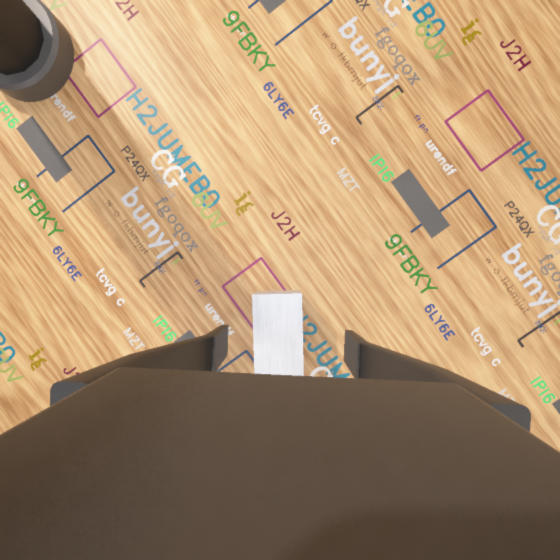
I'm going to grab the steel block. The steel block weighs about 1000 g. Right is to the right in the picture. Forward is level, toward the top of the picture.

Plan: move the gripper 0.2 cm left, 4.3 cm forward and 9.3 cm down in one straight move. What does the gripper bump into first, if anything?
The table
